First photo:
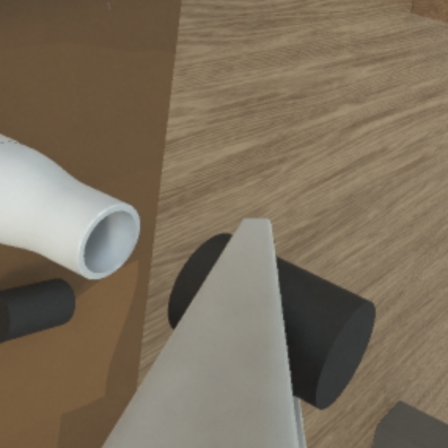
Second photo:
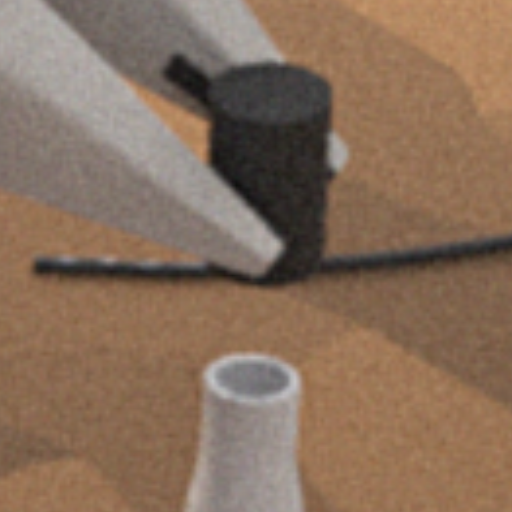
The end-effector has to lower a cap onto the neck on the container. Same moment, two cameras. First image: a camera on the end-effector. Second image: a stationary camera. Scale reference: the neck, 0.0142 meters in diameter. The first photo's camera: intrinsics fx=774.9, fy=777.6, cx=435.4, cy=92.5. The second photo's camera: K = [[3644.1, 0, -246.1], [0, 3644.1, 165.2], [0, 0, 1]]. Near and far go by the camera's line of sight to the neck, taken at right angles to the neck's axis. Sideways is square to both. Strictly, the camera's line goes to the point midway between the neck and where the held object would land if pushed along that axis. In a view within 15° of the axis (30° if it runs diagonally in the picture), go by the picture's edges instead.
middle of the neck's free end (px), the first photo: (110, 241)
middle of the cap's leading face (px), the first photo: (203, 281)
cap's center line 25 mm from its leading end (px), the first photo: (328, 345)
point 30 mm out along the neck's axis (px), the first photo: (244, 306)
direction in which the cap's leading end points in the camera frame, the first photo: [-0.89, -0.33, 0.31]
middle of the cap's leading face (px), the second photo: (264, 257)
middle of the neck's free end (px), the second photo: (252, 378)
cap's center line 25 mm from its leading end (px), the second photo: (270, 111)
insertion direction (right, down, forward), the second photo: [0.01, 0.89, 0.46]
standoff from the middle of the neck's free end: 21 mm
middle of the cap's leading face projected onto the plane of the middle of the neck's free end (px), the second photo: (257, 378)
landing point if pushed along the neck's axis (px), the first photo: (113, 237)

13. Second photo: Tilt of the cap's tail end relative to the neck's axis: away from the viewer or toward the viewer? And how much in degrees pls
toward, 4°

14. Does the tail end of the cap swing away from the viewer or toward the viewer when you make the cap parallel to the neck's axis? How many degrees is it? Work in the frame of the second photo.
away, 4°

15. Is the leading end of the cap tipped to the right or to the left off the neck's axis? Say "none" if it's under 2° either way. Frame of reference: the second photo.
none
